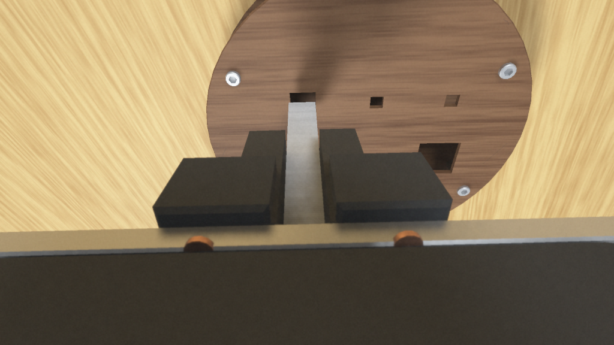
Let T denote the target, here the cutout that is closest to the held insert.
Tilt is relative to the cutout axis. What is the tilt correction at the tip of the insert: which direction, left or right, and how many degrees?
Right, 3°
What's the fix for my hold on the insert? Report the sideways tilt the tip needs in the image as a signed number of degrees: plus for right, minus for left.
3°
